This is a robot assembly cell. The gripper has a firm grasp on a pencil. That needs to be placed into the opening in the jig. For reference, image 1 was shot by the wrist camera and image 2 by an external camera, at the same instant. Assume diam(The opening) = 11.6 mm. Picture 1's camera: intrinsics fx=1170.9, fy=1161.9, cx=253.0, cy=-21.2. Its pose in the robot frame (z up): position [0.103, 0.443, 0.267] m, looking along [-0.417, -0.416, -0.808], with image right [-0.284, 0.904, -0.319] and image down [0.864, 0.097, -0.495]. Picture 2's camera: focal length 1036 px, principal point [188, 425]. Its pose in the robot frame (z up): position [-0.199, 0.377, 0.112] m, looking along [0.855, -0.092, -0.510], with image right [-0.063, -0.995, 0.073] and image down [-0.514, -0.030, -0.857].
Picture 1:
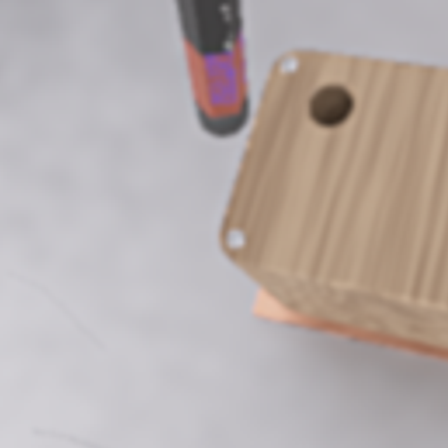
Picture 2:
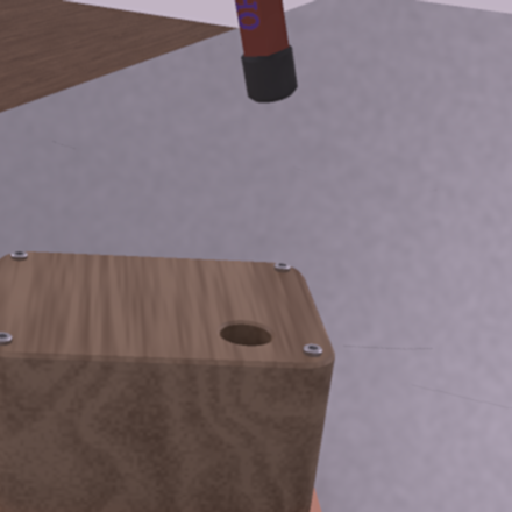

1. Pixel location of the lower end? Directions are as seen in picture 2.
[273, 94]
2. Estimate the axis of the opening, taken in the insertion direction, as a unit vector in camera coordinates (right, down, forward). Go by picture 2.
[-0.07, 0.86, 0.51]
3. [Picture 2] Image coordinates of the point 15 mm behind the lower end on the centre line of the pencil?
[262, 24]
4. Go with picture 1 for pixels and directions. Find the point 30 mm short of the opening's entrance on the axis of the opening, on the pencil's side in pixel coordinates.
[294, 49]
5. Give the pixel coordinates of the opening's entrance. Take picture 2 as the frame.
[246, 332]
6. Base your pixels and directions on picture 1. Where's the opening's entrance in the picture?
[330, 104]
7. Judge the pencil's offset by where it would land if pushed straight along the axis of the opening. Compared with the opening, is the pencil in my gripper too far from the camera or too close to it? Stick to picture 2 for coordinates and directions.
It's too far from the camera.
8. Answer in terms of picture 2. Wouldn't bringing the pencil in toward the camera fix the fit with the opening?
Yes
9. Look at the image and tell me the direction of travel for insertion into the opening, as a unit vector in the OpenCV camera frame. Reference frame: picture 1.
[0.32, 0.49, 0.81]
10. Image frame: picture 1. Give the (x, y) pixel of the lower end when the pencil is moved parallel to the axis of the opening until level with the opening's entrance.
[289, 191]
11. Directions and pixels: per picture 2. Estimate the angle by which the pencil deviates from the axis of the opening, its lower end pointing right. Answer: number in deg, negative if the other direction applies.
15
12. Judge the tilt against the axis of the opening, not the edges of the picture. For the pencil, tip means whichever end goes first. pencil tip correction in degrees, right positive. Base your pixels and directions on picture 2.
-15
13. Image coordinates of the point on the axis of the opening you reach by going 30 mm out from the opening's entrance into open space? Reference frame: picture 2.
[260, 200]
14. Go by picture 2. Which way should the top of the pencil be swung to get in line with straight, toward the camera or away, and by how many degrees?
Away from the camera, 7°
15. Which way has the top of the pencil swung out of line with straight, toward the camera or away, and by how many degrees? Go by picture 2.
Toward the camera, 7°
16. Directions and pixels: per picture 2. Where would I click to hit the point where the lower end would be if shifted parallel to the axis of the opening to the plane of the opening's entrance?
[251, 290]
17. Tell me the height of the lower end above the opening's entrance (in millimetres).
45.8 mm
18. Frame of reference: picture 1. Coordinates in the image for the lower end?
[223, 114]
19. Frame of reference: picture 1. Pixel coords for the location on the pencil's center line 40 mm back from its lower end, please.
[211, 22]
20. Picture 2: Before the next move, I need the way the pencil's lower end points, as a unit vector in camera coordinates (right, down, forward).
[0.20, 0.79, 0.58]
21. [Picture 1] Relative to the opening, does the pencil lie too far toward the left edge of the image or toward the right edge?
It lies too far toward the left edge.
